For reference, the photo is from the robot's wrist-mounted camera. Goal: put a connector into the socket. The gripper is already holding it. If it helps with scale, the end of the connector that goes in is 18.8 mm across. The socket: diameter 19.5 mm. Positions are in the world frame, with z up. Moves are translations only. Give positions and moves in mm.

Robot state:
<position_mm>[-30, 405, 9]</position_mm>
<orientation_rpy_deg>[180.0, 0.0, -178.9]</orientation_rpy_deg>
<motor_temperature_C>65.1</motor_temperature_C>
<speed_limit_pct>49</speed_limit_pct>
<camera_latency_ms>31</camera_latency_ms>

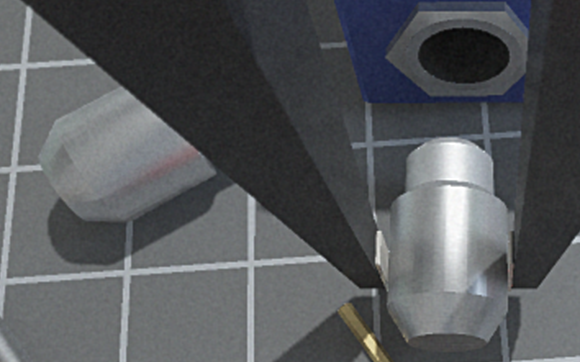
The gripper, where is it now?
[-30, 405, 9]
